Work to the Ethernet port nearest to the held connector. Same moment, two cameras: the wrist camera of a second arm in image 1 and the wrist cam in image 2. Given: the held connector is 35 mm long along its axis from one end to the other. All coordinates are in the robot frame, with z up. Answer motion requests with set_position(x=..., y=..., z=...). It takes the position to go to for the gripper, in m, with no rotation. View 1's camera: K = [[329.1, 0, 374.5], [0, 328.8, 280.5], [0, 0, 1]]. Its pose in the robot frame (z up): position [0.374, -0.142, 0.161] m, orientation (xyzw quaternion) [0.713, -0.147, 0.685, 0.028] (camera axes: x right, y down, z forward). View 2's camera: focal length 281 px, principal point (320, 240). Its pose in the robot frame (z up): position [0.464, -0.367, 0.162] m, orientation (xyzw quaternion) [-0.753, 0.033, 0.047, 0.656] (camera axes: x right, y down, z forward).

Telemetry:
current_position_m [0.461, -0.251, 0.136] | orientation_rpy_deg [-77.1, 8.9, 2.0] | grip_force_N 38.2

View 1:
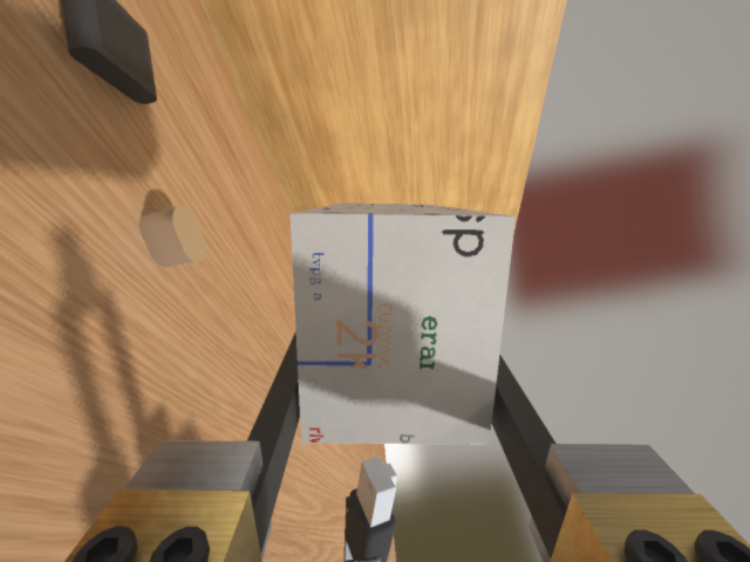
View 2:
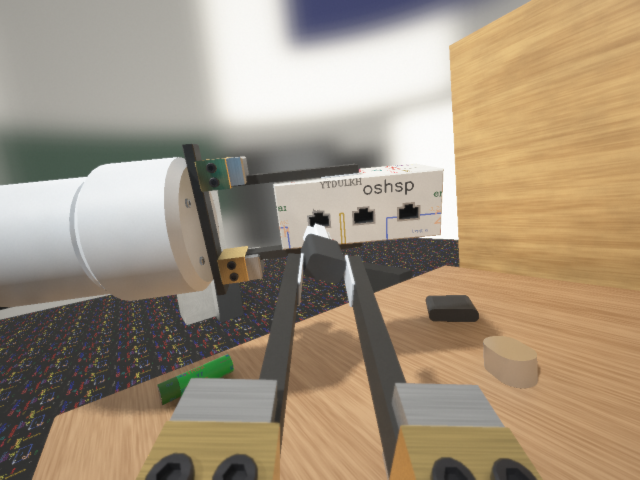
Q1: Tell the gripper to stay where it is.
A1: set_position(x=0.461, y=-0.251, z=0.136)
